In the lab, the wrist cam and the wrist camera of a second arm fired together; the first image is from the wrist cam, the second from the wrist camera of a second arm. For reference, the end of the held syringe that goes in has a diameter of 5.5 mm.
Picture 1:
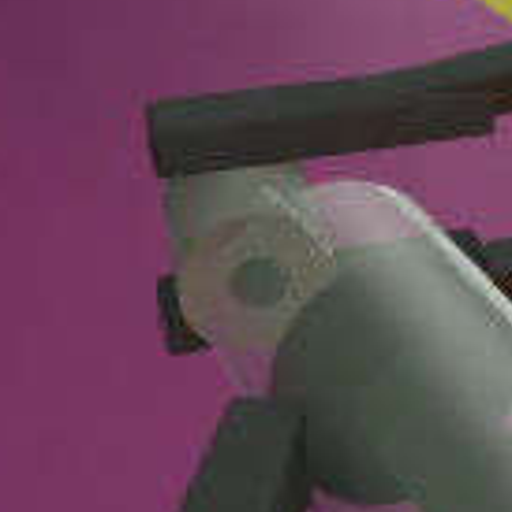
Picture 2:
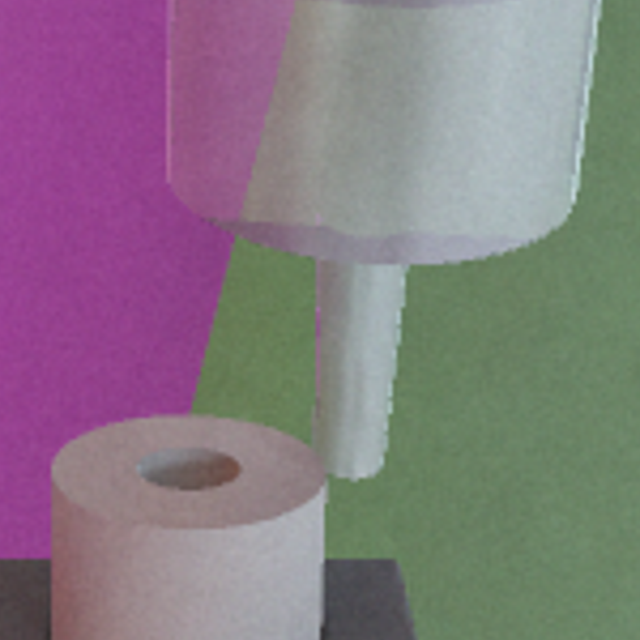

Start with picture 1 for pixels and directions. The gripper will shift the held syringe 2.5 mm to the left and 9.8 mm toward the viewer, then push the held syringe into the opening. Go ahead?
No. That move goes the wrong way. Swing the held syringe's tail end 11° to the left, pivoting on its tip. Move the held syringe 2.5 mm to the left and 9.8 mm away from the viewer. Then guide it straight in.
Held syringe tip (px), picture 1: (261, 206)
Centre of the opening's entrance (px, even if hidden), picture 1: (259, 283)
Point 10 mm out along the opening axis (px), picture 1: (272, 330)
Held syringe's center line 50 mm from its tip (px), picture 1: (460, 463)
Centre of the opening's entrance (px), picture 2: (188, 468)
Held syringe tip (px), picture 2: (348, 458)
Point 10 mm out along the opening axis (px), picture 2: (191, 318)
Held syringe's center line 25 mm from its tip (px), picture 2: (374, 91)
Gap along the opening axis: 1.0 mm
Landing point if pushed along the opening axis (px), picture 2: (347, 473)
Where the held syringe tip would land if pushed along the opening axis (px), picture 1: (260, 202)
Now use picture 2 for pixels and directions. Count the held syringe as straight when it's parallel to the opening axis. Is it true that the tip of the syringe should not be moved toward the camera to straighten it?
No
